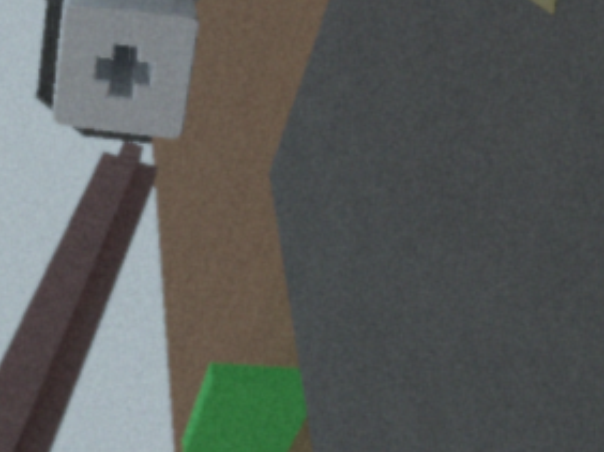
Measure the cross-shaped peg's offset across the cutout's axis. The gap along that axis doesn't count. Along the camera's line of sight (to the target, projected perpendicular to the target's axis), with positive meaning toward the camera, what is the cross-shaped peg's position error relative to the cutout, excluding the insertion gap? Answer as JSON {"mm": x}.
{"mm": -3}
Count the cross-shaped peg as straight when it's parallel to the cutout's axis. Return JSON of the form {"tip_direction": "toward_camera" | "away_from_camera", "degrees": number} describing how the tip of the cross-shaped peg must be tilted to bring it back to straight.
{"tip_direction": "away_from_camera", "degrees": 3}
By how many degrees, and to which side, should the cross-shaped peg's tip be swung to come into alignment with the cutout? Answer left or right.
14 degrees, left
